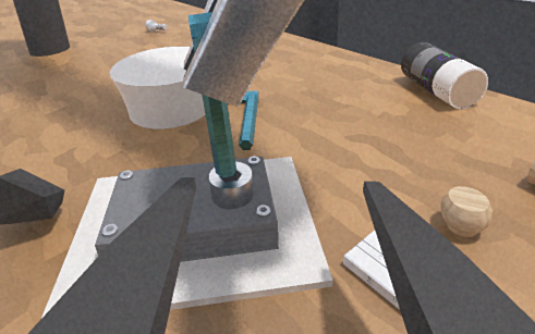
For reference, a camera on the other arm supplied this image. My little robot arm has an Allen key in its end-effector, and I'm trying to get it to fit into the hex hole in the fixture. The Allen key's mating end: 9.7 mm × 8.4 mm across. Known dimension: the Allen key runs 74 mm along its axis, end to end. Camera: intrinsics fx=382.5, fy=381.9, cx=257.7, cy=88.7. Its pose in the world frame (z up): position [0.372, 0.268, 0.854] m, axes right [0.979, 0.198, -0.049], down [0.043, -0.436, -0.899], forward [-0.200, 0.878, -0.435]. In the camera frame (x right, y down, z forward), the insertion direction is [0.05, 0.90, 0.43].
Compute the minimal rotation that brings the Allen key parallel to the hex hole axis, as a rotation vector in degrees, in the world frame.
[-1, 2, 0]
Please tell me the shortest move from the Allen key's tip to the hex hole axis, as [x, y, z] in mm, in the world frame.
[1.1, 2.1, 0.0]
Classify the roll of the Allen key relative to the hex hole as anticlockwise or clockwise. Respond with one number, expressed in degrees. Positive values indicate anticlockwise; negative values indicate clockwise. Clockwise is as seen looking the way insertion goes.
3
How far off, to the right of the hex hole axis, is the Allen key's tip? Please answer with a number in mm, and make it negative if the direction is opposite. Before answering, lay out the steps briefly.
Tip at (226, 172), hex hole at (230, 174)
Gap along the axis ≈ 2.9 mm
Pushed straight in, it lands at (226, 177)
Its miss has a component of 3.8 px to the left
Scale that way ≈ 2.19 px/mm
Offset = 3.8 / 2.19 = 1.7 mm
So: -1.7
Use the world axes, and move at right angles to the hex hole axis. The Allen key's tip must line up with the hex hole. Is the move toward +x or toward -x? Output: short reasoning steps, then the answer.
Move to the right ≈ 1.8 mm, along [0.94, 0.33, 0.00]
Move away from the viewer ≈ 1.6 mm, along [-0.33, 0.94, 0.00]
x: 1.8 × 0.94 + 1.6 × -0.33 = 1.2 mm
So: +x
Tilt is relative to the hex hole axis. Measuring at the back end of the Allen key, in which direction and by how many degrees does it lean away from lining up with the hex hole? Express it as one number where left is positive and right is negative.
+2°
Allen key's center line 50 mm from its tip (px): (210, 71)
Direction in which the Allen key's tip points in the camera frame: [0.09, 0.90, 0.43]
